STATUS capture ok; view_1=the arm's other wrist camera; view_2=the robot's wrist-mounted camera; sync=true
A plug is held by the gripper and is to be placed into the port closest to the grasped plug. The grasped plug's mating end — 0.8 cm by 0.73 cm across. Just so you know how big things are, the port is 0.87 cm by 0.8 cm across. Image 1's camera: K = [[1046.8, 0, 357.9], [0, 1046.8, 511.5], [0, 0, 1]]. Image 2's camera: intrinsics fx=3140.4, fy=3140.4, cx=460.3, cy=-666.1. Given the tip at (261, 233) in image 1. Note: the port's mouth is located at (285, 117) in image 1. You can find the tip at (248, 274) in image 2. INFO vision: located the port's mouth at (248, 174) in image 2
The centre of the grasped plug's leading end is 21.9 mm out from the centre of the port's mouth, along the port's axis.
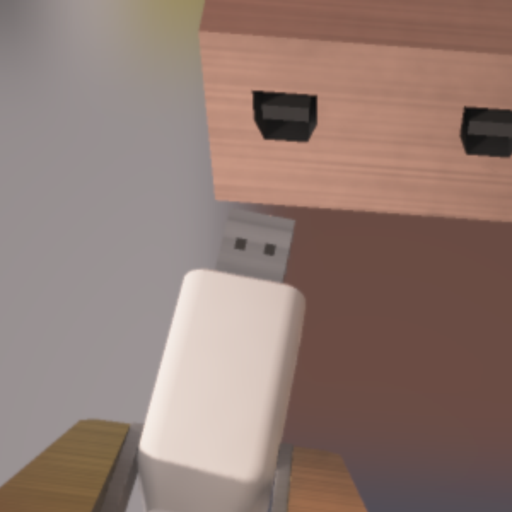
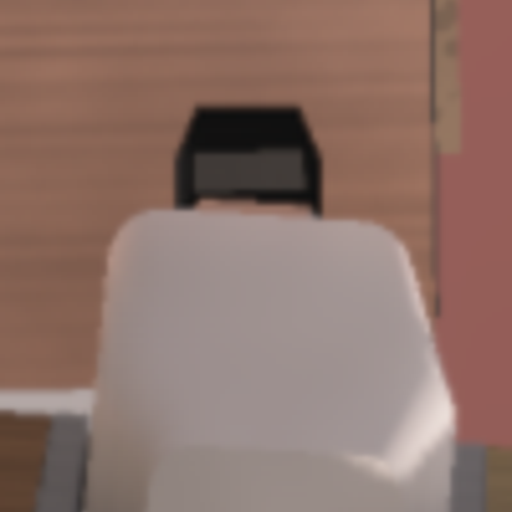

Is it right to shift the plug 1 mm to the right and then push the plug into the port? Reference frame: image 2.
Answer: Not yet. That move goes the wrong way. Tilt the plug's back end 4° to the left, pivoting on its tip. Twist it 6° anticlockwise, as seen from its back end. Move the plug 1 mm to the left. Then slide it straight in.
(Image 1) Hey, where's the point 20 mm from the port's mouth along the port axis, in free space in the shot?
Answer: (270, 224)
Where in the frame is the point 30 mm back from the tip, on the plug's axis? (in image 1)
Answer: (216, 430)
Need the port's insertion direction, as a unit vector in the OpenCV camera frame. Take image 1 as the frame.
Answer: [0.06, -0.86, 0.50]
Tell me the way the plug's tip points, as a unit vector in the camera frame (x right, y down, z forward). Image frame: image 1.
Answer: [0.12, -0.86, 0.49]
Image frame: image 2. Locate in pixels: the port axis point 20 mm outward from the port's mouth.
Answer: (231, 260)
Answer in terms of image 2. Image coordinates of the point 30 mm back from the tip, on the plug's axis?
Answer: (263, 450)
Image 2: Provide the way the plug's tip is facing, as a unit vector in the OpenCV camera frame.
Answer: [-0.09, 0.05, 0.99]
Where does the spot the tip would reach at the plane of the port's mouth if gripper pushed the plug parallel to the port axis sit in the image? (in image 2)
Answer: (264, 178)
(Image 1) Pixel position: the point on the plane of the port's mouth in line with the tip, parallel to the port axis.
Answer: (278, 115)
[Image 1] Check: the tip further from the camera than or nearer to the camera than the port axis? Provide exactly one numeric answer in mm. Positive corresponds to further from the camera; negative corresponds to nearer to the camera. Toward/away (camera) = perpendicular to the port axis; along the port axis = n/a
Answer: 0
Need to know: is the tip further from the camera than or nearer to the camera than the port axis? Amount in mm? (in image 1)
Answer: 0 mm
